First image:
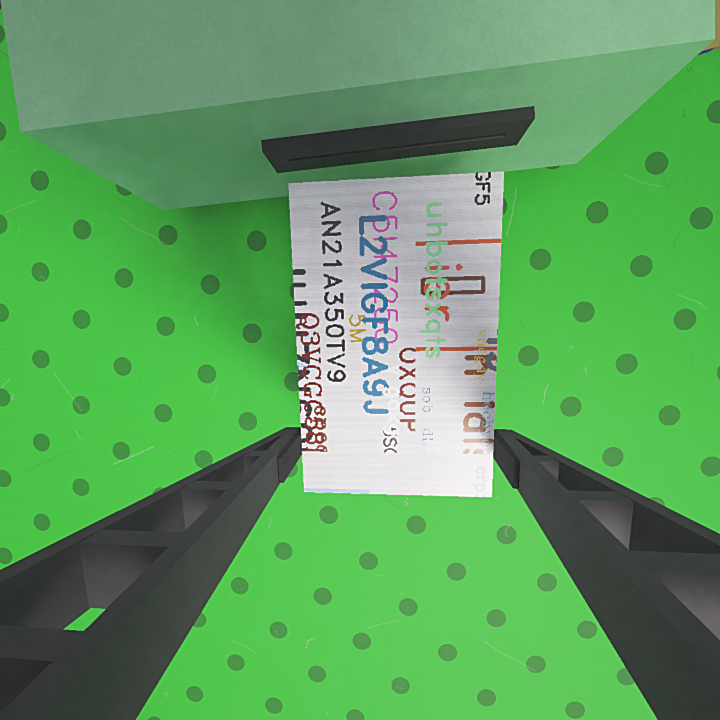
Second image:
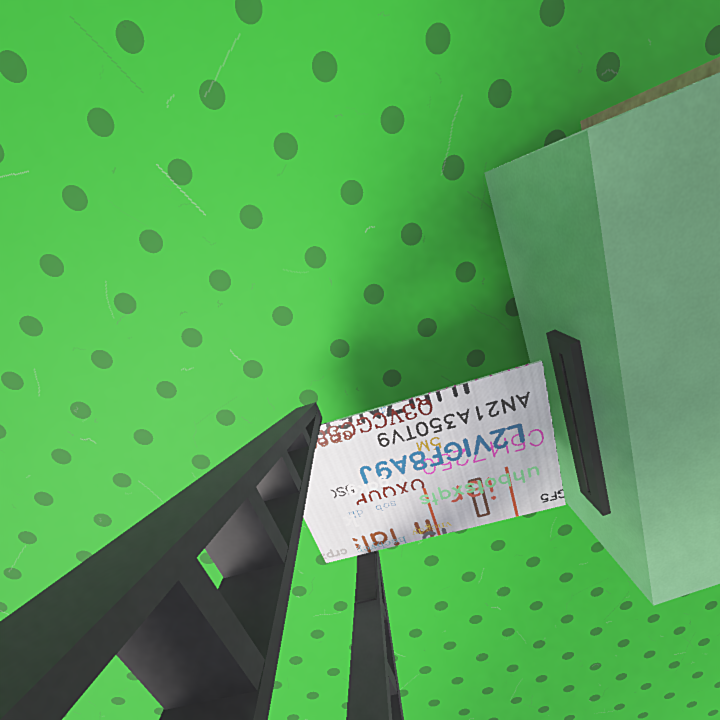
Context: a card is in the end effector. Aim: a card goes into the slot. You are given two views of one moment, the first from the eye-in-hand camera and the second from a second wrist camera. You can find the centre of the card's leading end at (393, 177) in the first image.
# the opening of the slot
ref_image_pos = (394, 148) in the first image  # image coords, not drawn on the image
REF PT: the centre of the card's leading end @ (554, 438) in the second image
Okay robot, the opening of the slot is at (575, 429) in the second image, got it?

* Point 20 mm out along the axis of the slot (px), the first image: (400, 229)
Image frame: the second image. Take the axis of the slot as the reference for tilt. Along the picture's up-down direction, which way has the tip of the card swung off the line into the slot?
Downward
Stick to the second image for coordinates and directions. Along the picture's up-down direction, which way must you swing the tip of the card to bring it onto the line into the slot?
Upward
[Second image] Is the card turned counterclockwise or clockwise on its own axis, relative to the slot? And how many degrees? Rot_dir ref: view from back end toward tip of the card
1° counterclockwise
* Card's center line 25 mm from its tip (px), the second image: (475, 458)
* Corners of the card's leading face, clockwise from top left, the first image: (293, 182), (498, 171), (497, 172), (294, 183)
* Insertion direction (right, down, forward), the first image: [-0.08, -0.99, -0.08]
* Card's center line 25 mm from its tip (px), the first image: (393, 279)
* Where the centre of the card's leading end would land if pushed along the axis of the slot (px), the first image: (390, 146)
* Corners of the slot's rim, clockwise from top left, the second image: (559, 356), (562, 358), (589, 491), (587, 489)
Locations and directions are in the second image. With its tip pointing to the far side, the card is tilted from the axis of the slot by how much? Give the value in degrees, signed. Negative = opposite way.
-1
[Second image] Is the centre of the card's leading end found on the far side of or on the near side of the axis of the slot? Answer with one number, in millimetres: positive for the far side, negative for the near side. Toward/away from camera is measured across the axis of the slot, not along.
-1
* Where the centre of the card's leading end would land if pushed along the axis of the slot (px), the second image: (577, 429)
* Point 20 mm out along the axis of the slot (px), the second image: (515, 452)
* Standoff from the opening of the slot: 8 mm
